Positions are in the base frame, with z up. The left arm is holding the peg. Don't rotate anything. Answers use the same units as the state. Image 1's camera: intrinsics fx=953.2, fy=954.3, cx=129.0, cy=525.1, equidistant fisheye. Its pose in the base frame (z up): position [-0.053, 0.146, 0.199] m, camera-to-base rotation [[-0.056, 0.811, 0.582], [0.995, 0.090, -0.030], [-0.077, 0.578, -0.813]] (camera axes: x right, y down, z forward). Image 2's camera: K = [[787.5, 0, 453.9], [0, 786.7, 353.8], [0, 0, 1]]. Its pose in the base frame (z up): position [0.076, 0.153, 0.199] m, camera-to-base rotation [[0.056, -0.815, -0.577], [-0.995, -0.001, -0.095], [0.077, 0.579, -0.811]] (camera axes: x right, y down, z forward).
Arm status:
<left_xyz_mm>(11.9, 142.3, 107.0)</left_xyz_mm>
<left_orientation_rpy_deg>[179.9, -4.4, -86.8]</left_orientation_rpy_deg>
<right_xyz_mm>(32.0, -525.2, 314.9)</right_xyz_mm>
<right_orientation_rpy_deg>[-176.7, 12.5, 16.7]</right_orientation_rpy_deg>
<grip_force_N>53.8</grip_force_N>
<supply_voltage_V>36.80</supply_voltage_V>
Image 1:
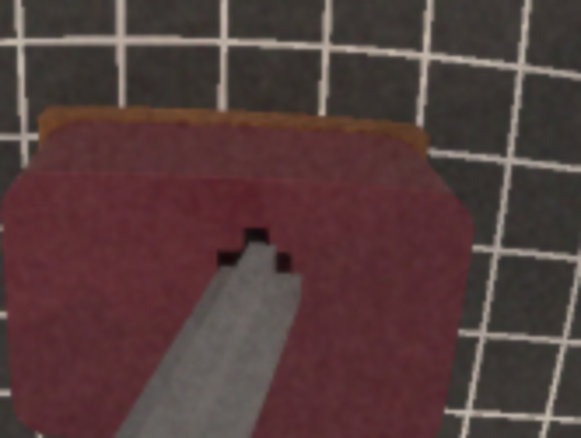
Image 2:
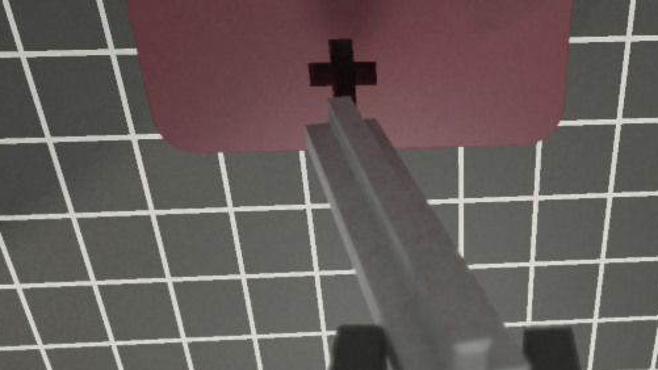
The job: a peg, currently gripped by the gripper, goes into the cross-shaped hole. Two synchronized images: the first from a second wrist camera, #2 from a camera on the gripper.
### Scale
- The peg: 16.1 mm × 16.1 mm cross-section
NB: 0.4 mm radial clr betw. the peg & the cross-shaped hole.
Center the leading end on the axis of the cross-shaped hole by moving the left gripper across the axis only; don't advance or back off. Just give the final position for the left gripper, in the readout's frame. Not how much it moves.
(17.3, 142.6, 107.0)
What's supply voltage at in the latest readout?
36.80 V
